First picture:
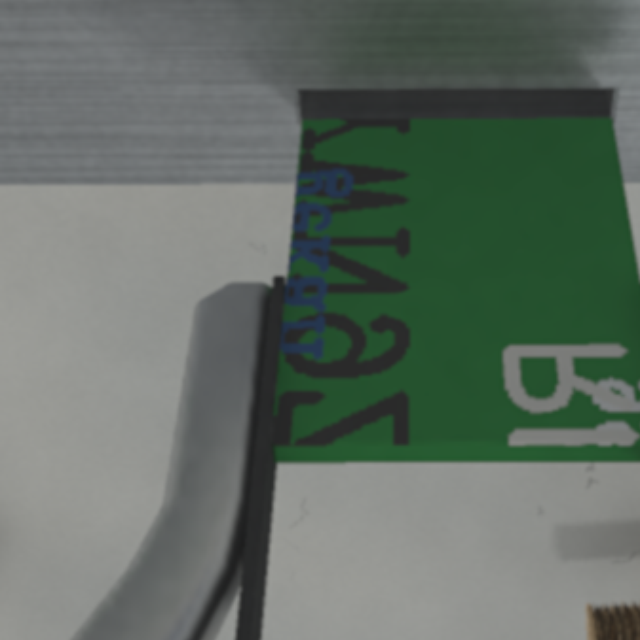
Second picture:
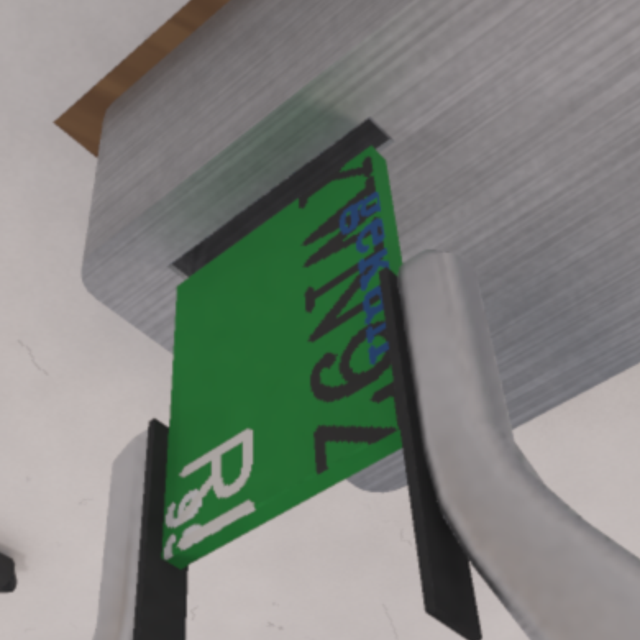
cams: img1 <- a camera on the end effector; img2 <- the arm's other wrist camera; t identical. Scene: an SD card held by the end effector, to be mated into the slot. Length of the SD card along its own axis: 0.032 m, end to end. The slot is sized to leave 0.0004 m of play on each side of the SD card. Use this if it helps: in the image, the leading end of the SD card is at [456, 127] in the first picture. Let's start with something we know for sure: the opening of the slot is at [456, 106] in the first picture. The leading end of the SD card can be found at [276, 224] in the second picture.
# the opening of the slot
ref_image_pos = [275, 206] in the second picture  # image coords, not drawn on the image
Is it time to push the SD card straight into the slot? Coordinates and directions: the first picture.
Yes. It's lined up and straight, so guide it straight in.
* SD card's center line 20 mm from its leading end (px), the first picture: [463, 312]
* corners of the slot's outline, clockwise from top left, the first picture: [298, 92], [615, 90], [611, 120], [300, 122]
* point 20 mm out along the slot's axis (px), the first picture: [462, 284]
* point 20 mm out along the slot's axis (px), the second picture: [281, 357]
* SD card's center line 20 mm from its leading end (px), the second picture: [282, 381]
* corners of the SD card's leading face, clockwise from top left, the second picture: [176, 284], [371, 144], [385, 158], [192, 296]
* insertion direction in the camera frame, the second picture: [0.00, -0.71, 0.71]
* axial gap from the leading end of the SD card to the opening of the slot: 2.7 mm
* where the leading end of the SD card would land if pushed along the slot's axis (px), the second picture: [275, 206]
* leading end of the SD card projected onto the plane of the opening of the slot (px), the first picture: [456, 106]
